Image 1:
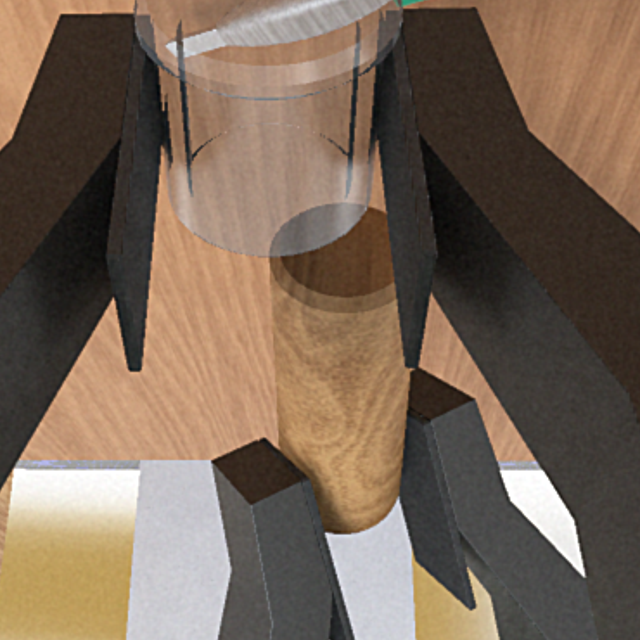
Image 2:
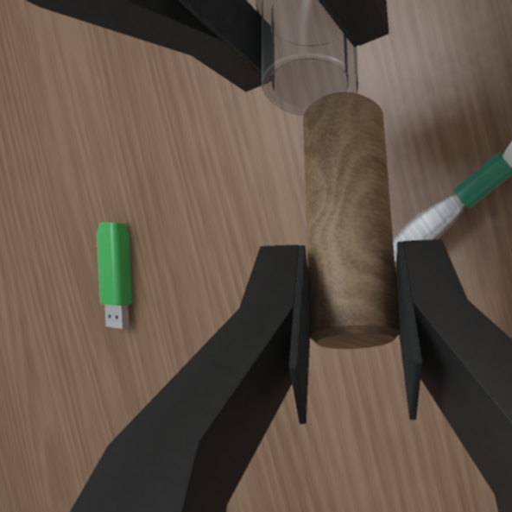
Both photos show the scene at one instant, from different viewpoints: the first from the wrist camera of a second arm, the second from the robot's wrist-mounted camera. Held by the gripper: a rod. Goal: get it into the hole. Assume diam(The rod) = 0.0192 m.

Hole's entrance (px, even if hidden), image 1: [269, 182]
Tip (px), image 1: [344, 247]
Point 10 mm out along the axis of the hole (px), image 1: [270, 239]
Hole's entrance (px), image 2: [310, 88]
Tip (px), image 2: [343, 114]
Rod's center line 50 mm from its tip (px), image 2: [354, 317]
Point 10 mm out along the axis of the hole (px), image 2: [311, 123]
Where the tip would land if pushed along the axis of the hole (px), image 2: [341, 74]
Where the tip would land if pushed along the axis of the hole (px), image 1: [348, 185]

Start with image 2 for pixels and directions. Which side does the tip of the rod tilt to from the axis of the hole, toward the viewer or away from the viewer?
Away

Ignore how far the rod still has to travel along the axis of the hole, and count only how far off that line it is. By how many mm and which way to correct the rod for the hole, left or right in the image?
7.8 mm left

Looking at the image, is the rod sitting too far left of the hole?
No

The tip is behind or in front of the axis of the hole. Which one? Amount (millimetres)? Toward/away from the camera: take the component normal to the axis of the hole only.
In front, 5.1 mm

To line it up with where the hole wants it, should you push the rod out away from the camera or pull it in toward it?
Push out

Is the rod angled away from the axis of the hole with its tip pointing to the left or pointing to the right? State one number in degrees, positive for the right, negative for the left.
-1

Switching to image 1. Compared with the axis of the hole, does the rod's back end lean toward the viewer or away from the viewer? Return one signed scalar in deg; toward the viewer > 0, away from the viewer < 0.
1
